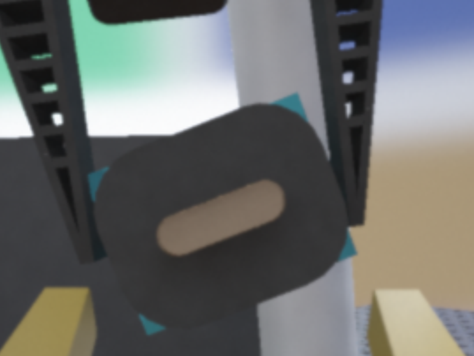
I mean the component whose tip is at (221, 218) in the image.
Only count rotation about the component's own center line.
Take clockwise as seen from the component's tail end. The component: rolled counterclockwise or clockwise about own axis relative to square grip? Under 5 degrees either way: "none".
clockwise
